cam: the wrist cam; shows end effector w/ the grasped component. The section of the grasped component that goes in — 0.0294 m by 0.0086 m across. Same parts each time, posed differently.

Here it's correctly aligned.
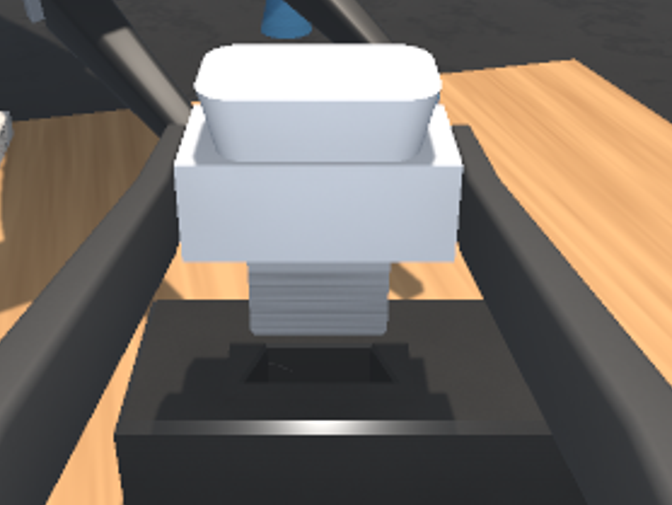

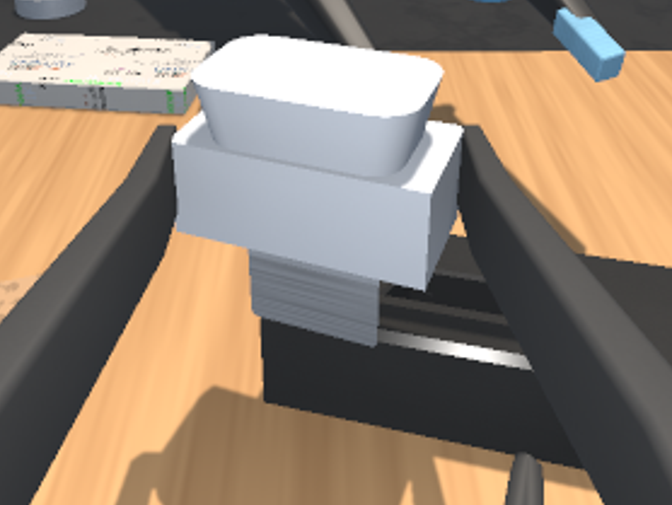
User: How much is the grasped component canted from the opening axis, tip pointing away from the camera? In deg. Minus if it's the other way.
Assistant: 0
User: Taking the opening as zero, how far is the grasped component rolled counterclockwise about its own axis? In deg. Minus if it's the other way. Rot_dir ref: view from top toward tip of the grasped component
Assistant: -6
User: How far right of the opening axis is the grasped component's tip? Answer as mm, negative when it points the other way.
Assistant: -31.1
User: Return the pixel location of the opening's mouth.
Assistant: [458, 289]
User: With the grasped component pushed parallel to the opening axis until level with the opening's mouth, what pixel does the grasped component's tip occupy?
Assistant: [320, 319]
